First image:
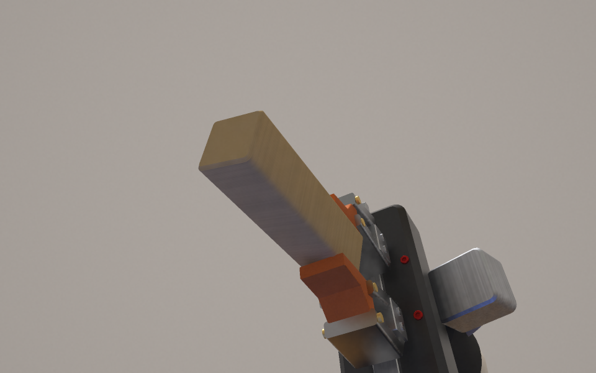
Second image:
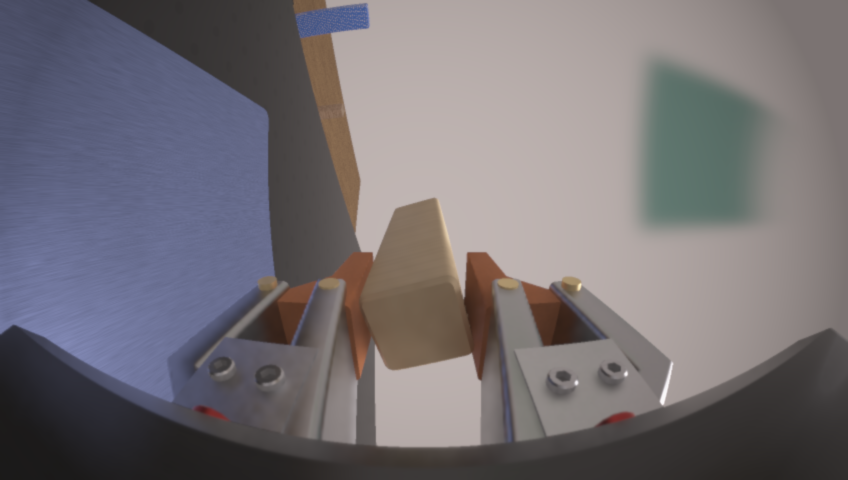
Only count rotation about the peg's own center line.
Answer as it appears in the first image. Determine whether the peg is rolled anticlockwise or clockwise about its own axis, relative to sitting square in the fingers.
clockwise
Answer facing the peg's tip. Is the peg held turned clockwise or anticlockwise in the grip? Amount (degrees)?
clockwise, 15.8°
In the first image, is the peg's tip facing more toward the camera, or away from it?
toward
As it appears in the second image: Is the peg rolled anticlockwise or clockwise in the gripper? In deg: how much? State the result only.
anticlockwise, 15.8°
